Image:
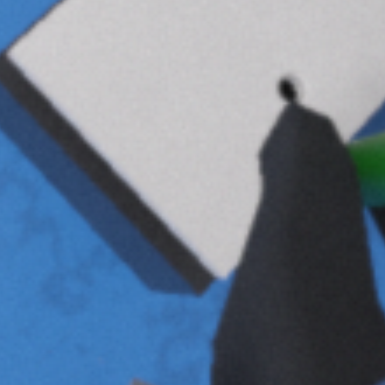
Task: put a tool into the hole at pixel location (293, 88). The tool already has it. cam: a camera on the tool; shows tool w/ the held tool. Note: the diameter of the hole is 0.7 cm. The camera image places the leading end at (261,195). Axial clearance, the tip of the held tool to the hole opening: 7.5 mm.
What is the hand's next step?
Move the tool 20.3 mm up in the image and 20.7 mm away from the camera. Then guide it straight in.
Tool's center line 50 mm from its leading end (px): (366,172)
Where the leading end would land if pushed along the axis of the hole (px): (249,197)
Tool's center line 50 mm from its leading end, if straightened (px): (366,172)
